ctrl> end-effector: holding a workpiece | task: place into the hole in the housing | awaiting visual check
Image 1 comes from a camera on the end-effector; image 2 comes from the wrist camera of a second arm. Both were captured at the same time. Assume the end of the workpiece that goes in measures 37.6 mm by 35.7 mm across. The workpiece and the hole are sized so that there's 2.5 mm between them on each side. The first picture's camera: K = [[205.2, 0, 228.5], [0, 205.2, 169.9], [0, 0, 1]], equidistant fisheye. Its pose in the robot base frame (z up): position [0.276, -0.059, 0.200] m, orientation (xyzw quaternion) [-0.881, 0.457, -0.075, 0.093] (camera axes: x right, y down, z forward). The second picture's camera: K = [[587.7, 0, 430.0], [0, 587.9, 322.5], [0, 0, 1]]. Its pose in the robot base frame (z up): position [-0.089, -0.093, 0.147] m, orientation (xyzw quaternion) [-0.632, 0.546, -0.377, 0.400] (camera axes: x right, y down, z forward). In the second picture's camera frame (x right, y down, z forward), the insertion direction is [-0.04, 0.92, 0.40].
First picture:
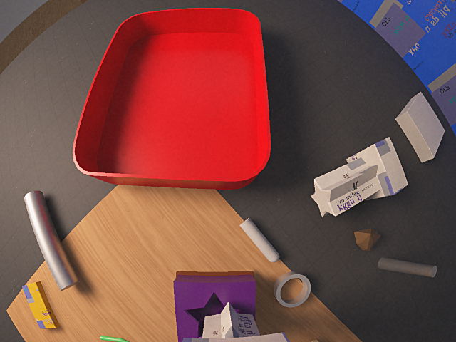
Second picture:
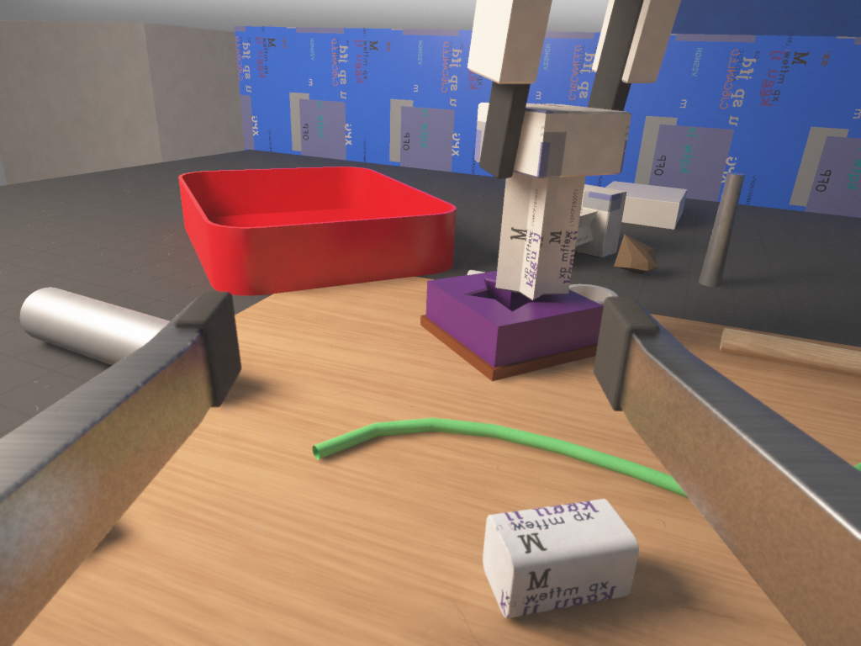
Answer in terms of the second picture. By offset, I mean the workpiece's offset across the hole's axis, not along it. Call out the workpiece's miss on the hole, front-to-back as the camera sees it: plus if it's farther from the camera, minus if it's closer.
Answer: +5.4 mm

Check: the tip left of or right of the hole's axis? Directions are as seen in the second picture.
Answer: right

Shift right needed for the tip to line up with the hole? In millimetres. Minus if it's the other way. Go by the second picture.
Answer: -9.6

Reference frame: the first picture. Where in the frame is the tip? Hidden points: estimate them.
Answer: (228, 321)

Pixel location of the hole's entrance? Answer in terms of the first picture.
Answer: (215, 319)

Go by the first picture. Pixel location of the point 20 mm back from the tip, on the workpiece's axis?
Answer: (230, 333)

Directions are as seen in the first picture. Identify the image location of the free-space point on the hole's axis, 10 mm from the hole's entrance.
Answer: (215, 325)

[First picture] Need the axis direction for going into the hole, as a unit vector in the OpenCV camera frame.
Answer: [-0.05, 0.23, 0.97]

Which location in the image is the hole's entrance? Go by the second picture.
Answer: (512, 292)

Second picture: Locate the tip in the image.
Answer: (531, 288)

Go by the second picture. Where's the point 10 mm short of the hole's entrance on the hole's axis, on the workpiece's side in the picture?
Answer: (513, 274)

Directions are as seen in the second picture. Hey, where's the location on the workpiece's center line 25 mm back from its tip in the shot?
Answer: (536, 243)

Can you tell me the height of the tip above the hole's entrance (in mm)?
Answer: 1.4

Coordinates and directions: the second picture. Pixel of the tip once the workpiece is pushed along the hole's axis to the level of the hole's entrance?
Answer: (530, 291)

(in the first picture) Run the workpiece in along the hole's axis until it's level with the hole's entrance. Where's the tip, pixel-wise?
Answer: (228, 321)

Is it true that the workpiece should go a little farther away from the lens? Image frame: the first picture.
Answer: No

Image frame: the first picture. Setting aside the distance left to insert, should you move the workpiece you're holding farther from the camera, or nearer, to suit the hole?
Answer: Nearer
